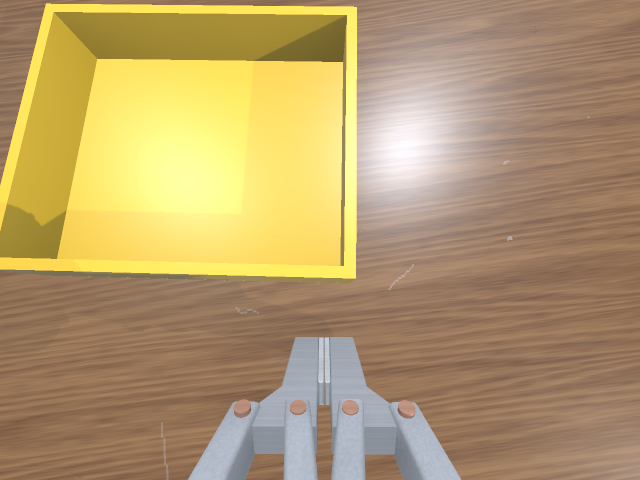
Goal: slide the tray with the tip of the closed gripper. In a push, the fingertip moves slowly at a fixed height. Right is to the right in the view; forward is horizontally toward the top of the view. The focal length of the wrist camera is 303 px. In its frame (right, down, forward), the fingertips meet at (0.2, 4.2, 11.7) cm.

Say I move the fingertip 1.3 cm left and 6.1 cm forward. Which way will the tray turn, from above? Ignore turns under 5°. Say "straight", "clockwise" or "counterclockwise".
counterclockwise

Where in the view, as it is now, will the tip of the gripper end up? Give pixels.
(293, 197)

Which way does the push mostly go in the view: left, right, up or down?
up

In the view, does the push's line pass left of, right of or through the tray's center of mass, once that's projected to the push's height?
Right of it
